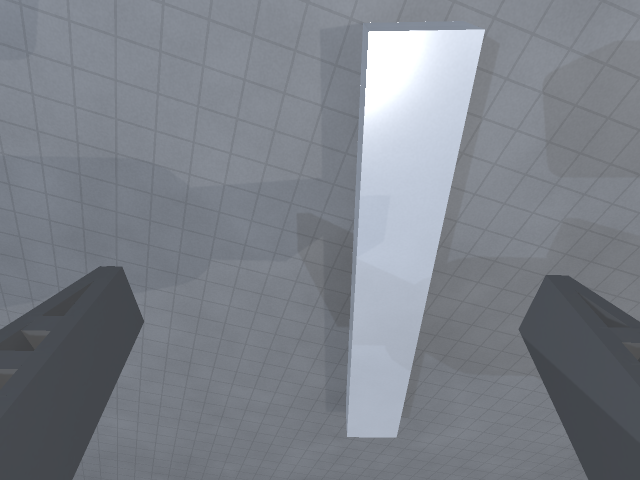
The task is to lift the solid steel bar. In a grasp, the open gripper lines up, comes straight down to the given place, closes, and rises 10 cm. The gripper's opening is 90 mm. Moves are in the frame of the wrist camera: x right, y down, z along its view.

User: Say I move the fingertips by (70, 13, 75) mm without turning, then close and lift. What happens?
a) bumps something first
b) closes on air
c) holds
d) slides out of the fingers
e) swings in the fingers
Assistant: a

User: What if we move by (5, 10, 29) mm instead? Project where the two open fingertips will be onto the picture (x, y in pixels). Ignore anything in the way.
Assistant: (199, 315) and (493, 321)

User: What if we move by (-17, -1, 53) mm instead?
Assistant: (159, 271) and (402, 276)

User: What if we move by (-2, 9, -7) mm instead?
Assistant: (108, 343) and (541, 352)

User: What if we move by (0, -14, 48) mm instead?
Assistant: (202, 236) and (453, 241)

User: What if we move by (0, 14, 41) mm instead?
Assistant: (195, 318) and (461, 323)

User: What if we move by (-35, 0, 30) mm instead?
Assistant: (69, 280) and (361, 286)
